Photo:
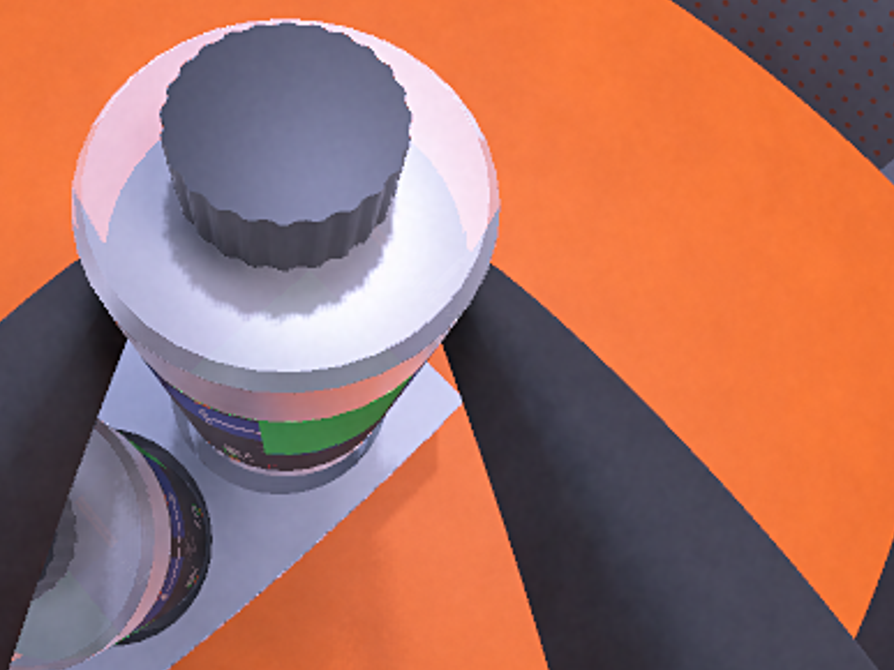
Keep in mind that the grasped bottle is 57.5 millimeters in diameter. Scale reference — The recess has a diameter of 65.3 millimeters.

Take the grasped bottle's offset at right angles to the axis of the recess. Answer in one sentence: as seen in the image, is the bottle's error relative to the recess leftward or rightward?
Its error is rightward.
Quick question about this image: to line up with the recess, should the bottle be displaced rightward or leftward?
It should be displaced leftward.
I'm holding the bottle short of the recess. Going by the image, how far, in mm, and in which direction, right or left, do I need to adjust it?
1 mm, left
